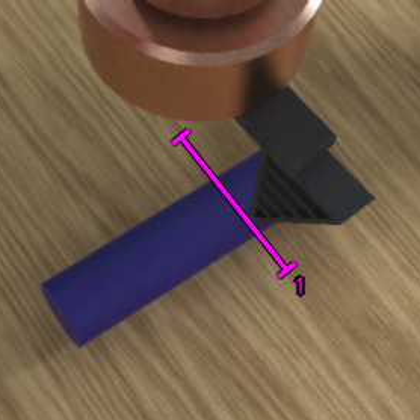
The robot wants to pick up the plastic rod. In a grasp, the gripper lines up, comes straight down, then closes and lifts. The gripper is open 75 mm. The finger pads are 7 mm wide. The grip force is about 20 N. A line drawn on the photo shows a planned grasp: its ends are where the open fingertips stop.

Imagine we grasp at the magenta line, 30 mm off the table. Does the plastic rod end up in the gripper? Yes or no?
No
